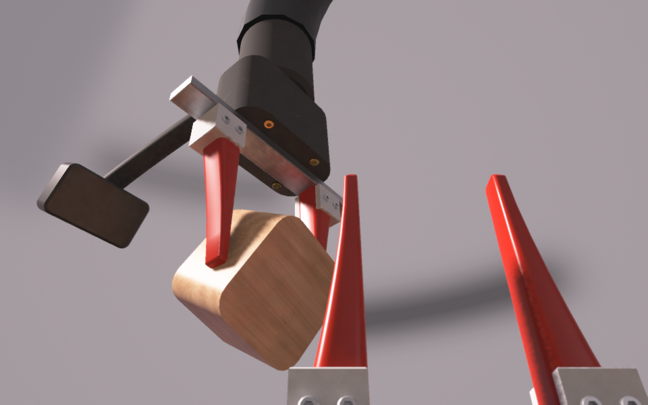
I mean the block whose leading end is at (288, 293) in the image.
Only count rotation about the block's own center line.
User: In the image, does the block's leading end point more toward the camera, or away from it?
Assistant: toward

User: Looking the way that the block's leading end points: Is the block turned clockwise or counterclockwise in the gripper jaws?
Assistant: counterclockwise
